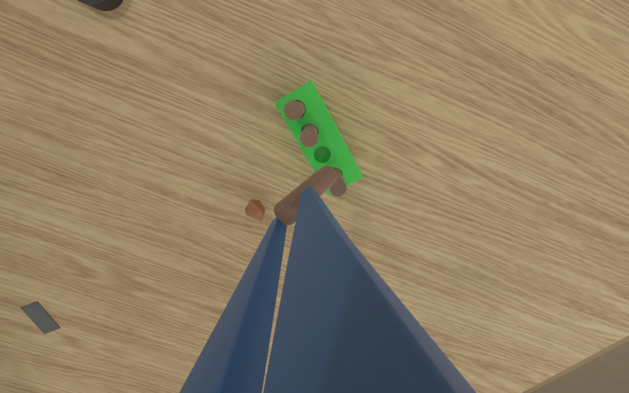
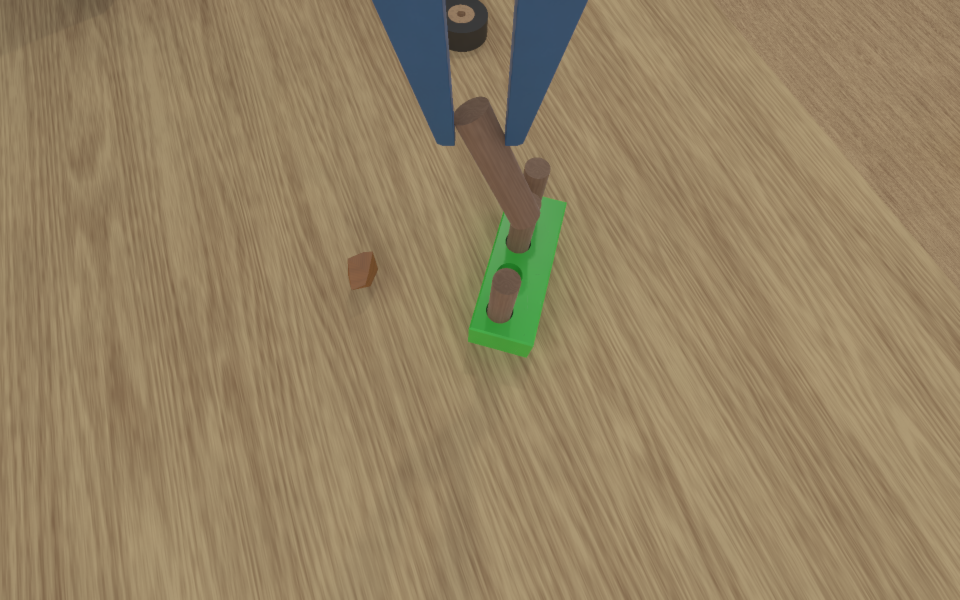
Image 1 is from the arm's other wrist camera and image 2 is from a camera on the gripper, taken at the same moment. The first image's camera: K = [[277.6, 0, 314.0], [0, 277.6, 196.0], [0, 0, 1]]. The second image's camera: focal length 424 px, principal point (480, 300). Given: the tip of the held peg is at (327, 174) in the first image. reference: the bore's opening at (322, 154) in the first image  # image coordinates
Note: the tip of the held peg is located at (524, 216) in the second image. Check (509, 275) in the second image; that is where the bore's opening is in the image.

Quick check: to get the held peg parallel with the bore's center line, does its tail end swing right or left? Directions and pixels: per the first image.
Right

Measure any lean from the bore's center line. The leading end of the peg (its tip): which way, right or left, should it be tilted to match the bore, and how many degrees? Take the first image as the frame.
Left, 27°

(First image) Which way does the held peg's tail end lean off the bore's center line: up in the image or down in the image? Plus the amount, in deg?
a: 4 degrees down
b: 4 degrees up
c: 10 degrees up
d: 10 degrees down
d

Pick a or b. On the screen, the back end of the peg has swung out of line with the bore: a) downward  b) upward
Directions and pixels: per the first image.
a

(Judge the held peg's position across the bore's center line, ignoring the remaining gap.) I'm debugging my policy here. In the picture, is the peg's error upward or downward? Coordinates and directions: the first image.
Downward

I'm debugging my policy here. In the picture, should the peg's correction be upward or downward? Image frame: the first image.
Upward
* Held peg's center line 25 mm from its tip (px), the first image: (309, 191)
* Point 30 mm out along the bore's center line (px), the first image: (323, 161)
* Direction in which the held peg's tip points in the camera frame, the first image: [0.46, -0.44, 0.77]
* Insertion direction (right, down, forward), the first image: [0.00, -0.31, 0.95]
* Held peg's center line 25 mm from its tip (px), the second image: (501, 171)
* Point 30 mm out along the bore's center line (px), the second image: (515, 249)
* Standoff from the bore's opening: 63.7 mm
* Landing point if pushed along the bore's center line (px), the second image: (509, 279)
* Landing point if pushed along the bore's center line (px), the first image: (324, 156)
